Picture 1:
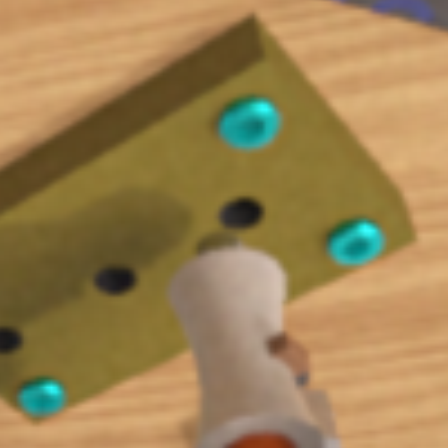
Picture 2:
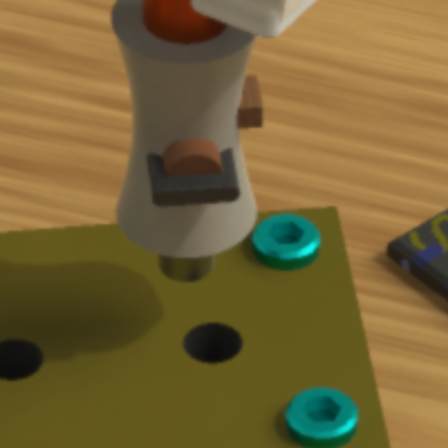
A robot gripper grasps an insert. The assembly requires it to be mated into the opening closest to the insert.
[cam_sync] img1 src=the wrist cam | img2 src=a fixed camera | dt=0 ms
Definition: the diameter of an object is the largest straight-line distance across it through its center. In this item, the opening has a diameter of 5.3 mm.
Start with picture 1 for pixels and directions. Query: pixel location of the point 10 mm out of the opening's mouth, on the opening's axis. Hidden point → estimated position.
(254, 279)

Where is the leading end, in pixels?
(217, 246)

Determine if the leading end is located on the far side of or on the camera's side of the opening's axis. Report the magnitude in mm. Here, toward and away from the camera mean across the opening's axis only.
Camera's side, 2.4 mm

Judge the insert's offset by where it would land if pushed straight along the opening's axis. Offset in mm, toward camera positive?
2.4 mm

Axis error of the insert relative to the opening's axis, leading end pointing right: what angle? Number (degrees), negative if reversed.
-1

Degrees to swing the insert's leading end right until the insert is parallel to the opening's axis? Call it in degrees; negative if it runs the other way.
1

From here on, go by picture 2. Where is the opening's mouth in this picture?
(212, 342)

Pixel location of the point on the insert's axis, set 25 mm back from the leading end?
(186, 36)

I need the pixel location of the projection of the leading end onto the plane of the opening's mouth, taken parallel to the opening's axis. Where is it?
(187, 318)

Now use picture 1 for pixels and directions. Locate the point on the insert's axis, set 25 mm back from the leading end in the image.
(255, 436)

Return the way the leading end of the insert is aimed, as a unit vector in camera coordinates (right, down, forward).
[-0.02, -0.71, 0.71]

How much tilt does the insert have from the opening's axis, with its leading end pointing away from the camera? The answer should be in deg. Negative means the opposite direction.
0

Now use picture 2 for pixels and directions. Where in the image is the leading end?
(186, 263)

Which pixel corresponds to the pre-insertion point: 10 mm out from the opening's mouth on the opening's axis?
(211, 258)

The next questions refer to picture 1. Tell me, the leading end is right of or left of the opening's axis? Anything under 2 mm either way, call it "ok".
Left

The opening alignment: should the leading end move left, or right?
Right

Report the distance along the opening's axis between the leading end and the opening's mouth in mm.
6.5 mm

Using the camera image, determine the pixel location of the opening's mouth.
(241, 214)

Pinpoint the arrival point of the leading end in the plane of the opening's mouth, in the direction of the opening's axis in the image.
(210, 204)

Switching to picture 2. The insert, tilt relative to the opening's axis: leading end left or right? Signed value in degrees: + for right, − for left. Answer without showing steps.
-1

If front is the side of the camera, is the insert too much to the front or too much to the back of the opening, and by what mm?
Too much to the back, 3.3 mm.

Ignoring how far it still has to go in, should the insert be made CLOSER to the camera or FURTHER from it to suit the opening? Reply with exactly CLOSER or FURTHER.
CLOSER
